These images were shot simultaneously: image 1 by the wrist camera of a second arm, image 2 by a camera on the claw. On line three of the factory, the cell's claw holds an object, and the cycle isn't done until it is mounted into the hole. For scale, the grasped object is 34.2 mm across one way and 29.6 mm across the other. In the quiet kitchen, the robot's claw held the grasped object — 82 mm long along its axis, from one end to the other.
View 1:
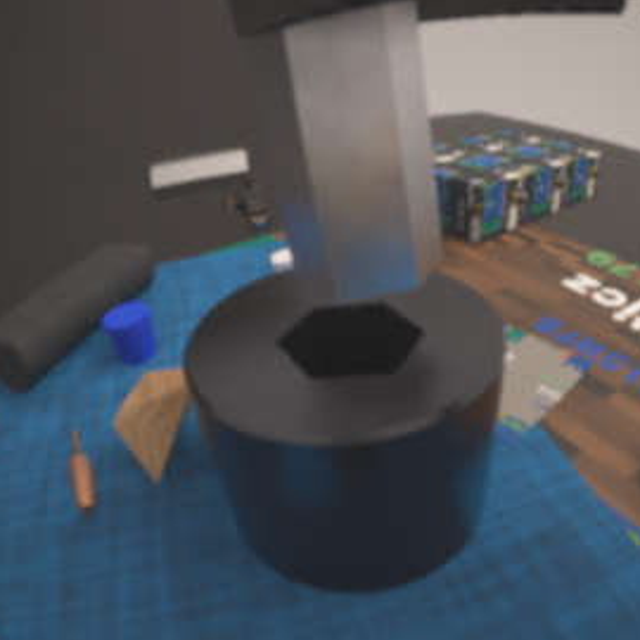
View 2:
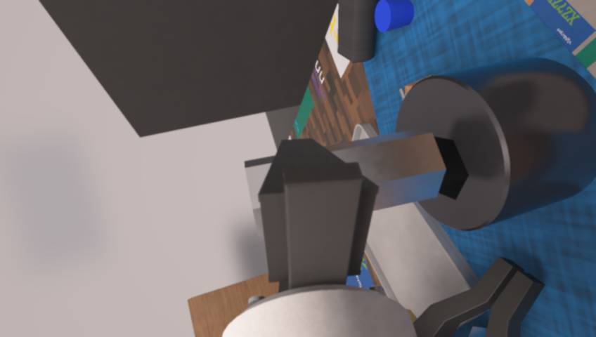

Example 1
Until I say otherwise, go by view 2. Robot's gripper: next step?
Tilt the object's rear end 4° down in the image and 6° toward the camera, pivoting on its tip. Roll it 3° clockwise, as seen from its rear end. Move the object 4.4 mm down in the image and 7.7 mm away from the camera. Then guide it straight in.
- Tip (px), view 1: (369, 266)
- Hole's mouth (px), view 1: (350, 336)
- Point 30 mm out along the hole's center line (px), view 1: (341, 211)
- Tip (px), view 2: (424, 162)
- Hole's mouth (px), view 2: (441, 166)
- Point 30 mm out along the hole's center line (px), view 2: (389, 181)
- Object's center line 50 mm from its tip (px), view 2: (321, 183)
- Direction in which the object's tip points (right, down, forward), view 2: [0.97, -0.19, 0.14]
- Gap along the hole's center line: 14.0 mm
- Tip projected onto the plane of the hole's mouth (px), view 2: (448, 155)
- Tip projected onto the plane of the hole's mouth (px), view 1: (372, 319)
